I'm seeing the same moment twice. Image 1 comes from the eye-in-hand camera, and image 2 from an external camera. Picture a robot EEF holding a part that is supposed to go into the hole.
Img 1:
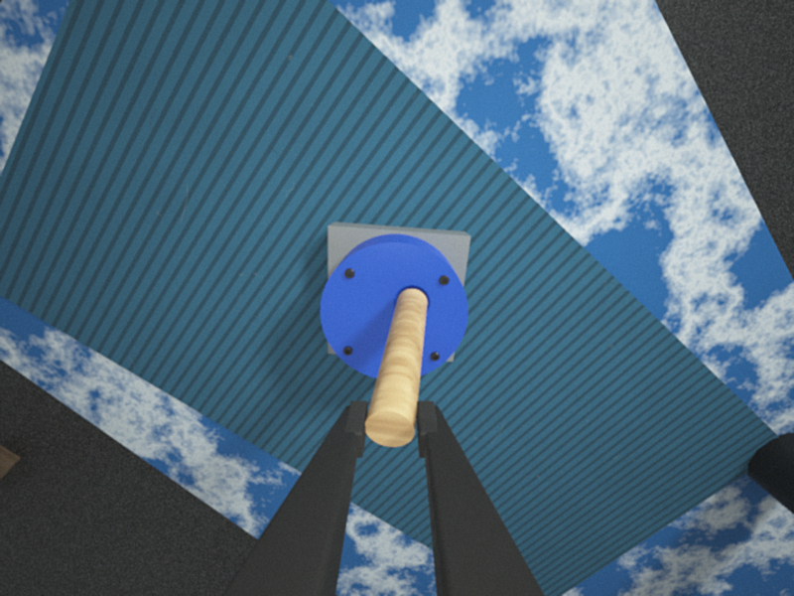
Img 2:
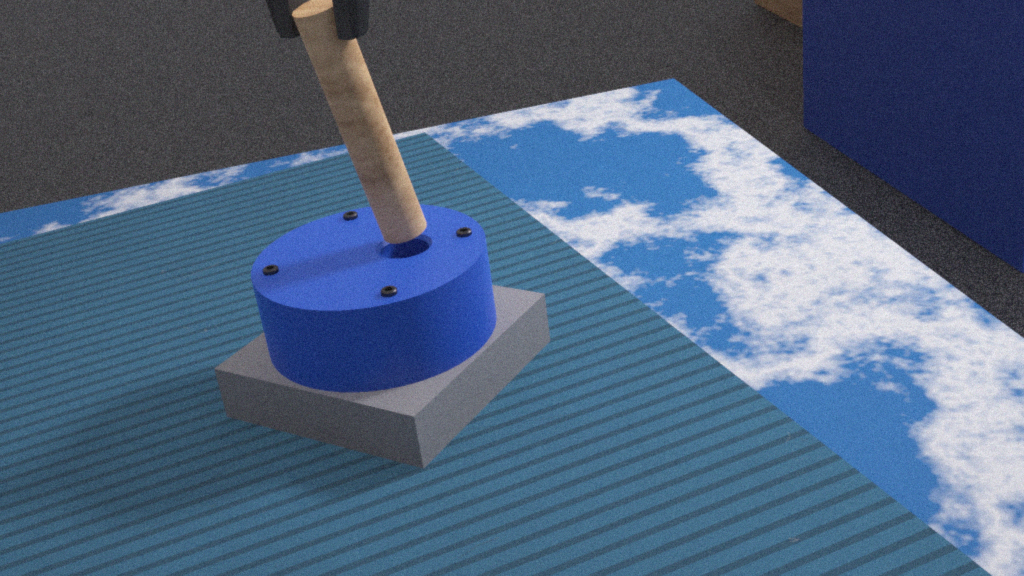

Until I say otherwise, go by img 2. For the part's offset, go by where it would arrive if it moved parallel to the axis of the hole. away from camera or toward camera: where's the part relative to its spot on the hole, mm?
away from camera, 1.8 mm

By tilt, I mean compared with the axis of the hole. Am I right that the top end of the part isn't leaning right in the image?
Yes

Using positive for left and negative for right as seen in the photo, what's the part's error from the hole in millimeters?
-1.4 mm

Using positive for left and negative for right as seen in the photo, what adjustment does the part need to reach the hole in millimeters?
+1.4 mm

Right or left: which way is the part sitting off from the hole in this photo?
right

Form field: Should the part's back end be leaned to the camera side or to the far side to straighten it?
The back end should be leaned 3.7° to the far side.
